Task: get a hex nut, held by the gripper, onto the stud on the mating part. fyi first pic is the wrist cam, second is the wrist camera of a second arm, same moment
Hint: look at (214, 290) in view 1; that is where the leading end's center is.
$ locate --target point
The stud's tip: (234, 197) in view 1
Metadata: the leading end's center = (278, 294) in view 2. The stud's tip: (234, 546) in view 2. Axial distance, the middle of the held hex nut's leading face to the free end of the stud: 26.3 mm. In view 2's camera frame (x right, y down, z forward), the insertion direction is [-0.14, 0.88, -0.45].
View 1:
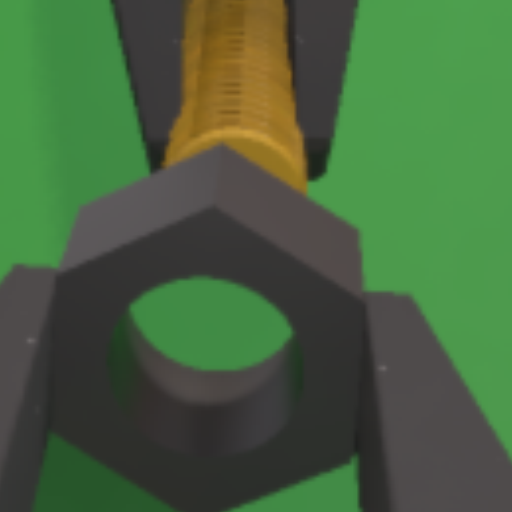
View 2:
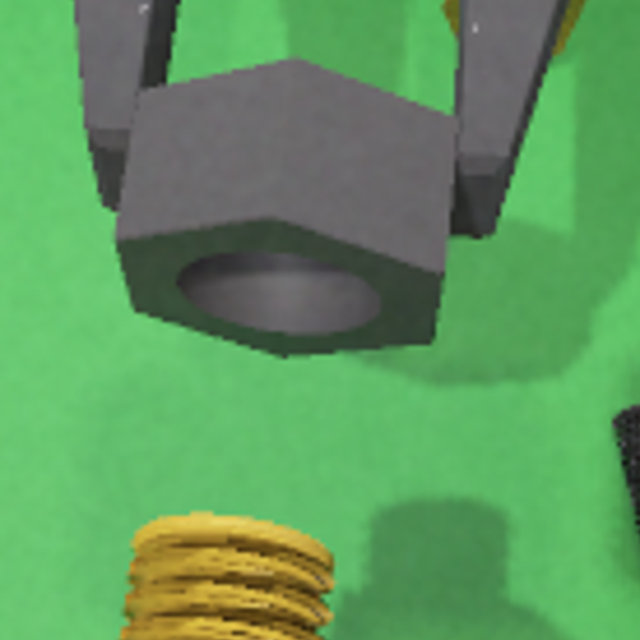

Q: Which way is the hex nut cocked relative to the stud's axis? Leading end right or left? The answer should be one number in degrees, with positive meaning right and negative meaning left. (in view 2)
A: -1

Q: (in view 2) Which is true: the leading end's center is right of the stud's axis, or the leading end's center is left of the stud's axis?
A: Right

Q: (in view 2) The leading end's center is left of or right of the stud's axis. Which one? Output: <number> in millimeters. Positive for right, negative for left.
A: 1.5

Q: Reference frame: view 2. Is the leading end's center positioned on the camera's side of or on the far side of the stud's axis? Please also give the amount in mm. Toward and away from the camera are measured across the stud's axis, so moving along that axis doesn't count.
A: Camera's side, 1.9 mm

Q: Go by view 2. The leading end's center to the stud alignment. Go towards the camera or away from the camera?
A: Away

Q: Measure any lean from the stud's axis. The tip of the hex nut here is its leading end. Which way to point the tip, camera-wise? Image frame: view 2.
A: Toward the camera.
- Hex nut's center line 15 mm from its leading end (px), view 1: (206, 358)
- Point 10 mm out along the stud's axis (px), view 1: (231, 235)
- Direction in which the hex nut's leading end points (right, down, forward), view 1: [0.11, -0.22, 0.97]
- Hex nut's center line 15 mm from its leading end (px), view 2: (295, 163)
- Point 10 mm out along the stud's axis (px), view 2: (245, 449)
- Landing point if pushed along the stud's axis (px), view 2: (250, 542)
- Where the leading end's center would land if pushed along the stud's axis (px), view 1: (222, 184)
